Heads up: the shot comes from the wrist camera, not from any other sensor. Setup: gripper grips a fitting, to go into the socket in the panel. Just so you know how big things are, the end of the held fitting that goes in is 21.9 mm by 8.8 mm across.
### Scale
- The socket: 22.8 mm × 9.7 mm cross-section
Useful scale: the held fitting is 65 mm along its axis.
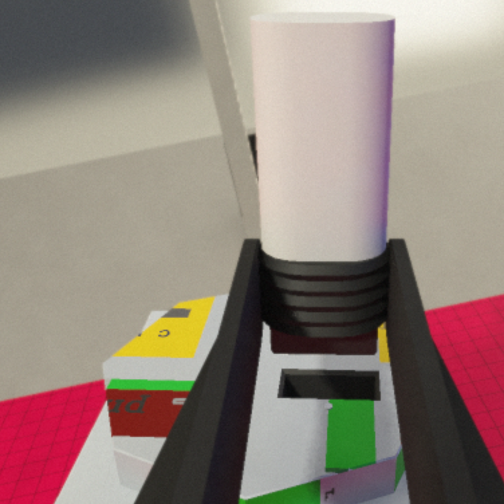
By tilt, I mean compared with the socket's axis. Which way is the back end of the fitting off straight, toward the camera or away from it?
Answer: Away from the camera, by 2°.
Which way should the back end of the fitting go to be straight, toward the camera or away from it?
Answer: Toward the camera, by 2°.
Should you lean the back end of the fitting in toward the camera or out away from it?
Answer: toward
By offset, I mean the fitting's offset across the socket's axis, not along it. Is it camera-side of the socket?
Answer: Yes.
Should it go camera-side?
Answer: No.
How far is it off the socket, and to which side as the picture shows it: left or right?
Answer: 1.2 mm to the left
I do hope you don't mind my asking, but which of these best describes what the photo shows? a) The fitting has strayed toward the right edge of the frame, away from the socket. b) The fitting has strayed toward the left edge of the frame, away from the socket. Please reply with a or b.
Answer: b
